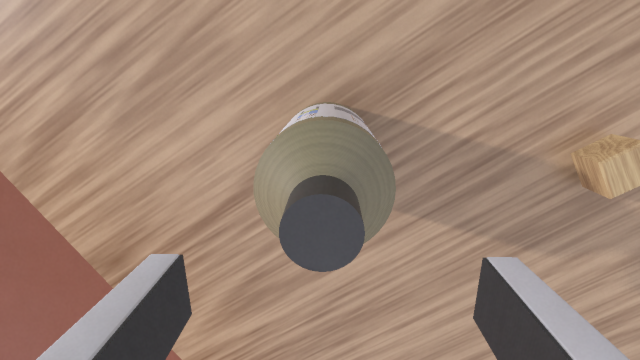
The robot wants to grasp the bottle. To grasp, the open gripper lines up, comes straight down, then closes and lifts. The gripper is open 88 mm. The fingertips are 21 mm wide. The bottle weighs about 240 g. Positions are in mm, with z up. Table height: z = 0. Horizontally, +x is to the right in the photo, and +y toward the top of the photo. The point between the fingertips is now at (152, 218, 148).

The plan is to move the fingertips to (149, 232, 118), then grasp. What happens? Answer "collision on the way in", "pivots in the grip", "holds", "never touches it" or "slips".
holds

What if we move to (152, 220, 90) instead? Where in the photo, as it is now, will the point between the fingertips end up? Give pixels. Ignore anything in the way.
(330, 206)

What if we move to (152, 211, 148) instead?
(330, 304)

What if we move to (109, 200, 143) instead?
(202, 321)

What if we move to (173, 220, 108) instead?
(382, 224)
